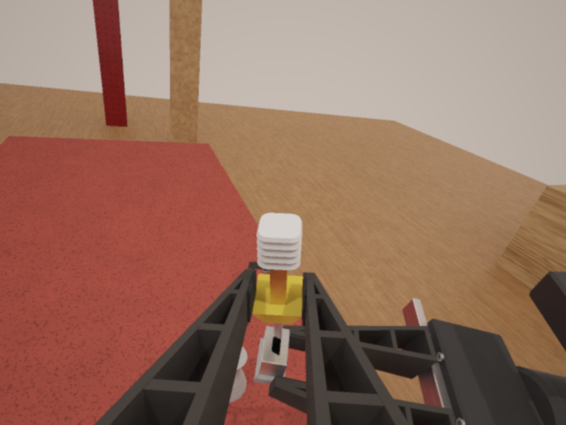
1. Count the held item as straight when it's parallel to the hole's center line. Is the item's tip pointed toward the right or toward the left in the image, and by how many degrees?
Toward the right, 9°
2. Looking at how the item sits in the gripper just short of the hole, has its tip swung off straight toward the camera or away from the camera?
Its tip has swung 6° toward the camera.
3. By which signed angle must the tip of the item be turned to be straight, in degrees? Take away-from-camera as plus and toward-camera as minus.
+6°
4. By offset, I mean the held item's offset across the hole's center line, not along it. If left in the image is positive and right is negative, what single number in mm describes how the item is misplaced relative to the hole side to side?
+1 mm
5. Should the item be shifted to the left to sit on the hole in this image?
No
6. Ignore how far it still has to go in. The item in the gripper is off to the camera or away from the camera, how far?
Away from the camera, 2 mm.
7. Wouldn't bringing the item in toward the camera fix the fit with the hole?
Yes
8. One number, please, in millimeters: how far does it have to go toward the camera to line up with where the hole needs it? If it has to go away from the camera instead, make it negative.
+2 mm
